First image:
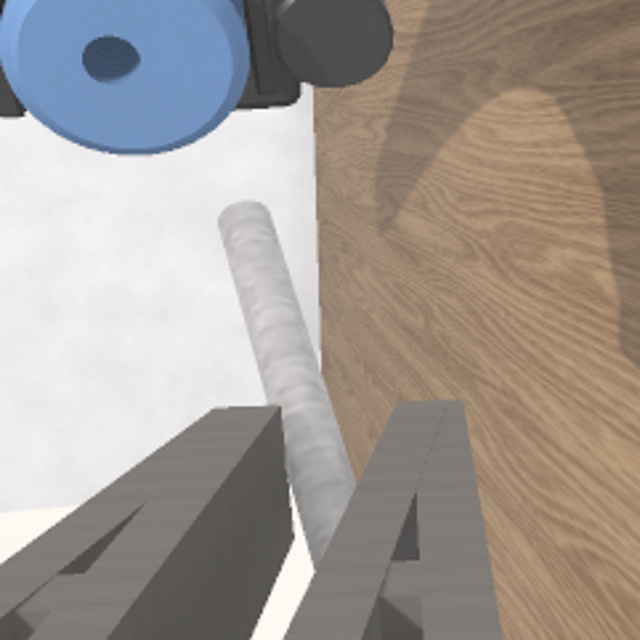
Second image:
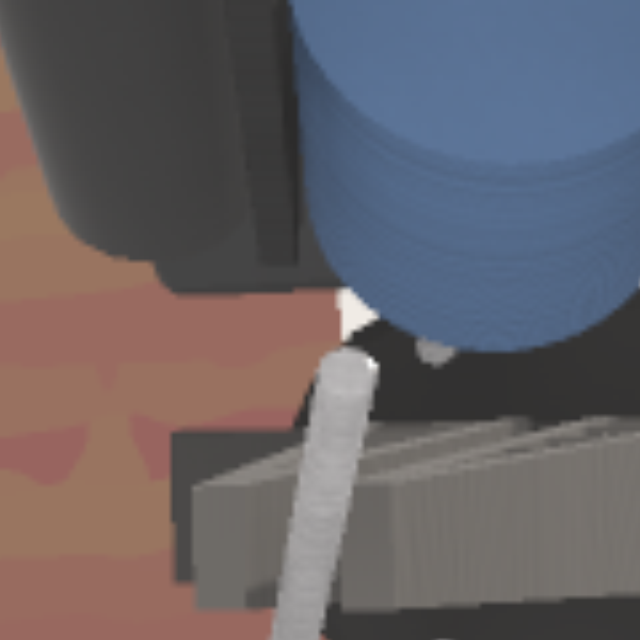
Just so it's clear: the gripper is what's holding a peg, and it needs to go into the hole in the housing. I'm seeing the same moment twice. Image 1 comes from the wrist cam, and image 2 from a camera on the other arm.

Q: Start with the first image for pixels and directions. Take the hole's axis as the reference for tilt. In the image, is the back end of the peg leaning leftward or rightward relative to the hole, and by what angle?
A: Rightward, 8.7°
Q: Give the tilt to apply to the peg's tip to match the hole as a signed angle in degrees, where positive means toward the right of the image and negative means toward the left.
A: +8.7°
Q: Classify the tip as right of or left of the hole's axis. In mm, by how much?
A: Right, 10.4 mm
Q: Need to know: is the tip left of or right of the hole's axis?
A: Right
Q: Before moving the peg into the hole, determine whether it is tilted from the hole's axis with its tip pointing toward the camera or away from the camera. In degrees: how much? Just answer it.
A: Toward, 11.2°
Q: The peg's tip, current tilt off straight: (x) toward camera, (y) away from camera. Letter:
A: x
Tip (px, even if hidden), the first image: (243, 215)
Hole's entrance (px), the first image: (111, 60)
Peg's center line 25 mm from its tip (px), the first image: (316, 461)
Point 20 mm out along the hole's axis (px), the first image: (103, 166)
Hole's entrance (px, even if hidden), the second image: (513, 185)
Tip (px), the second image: (348, 369)
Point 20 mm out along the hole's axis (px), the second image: (500, 310)
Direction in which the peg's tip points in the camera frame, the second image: [0.13, -0.51, -0.85]
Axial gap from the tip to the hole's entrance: 27.8 mm
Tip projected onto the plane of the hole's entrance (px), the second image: (339, 205)
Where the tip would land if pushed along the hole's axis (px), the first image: (230, 65)
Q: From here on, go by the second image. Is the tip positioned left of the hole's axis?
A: Yes
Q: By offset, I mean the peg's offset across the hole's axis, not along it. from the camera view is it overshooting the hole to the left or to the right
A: to the left
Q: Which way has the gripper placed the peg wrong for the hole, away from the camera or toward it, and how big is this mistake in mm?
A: Toward the camera, 1.6 mm.
